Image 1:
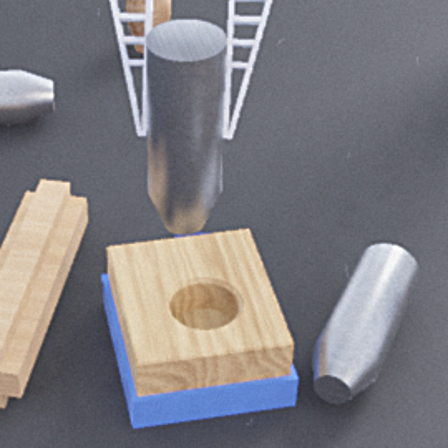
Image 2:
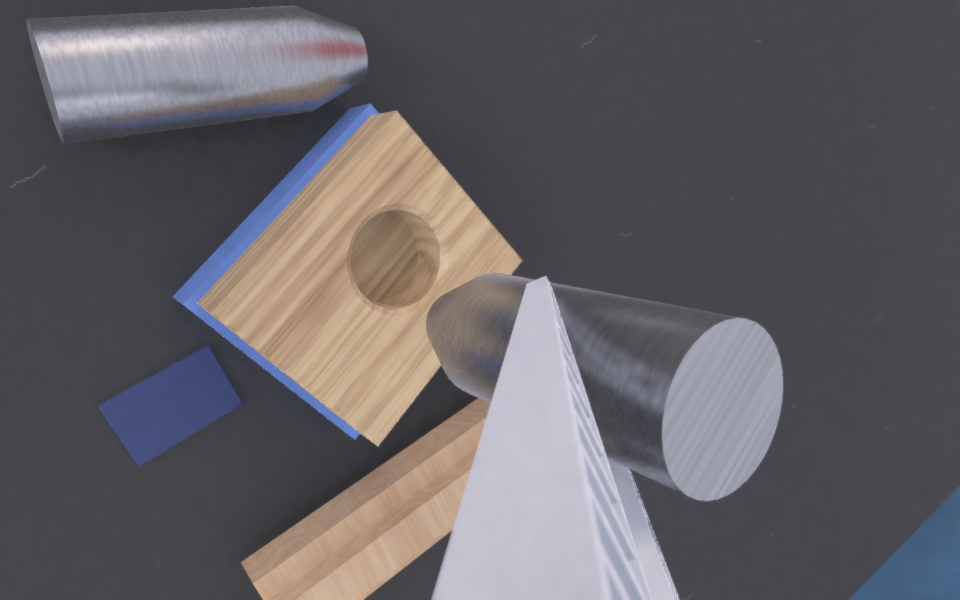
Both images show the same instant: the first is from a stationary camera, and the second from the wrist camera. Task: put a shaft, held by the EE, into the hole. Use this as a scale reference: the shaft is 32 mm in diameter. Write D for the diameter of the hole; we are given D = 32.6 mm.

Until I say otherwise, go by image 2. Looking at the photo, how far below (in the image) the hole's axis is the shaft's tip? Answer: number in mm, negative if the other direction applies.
14.1
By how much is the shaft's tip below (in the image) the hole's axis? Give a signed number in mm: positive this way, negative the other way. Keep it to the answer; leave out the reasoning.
14.1
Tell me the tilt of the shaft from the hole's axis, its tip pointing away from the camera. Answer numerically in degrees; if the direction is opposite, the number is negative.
0
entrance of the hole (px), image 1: (204, 302)
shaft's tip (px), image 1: (184, 222)
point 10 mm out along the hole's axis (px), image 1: (204, 286)
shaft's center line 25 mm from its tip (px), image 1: (184, 177)
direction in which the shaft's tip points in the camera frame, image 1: [0.03, 0.71, 0.70]
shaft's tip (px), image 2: (453, 322)
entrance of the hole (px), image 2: (400, 260)
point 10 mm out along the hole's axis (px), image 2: (414, 263)
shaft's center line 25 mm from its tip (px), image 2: (504, 339)
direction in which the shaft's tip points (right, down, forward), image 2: [-0.55, -0.14, 0.82]
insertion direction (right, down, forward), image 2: [-0.55, -0.14, 0.82]
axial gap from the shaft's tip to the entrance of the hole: 38.7 mm
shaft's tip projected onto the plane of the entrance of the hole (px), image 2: (391, 302)
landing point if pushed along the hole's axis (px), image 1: (183, 288)
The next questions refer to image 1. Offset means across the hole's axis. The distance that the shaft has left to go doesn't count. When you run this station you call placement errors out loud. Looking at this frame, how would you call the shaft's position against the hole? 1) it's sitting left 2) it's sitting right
1
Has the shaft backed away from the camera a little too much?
Yes
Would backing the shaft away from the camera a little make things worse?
Yes
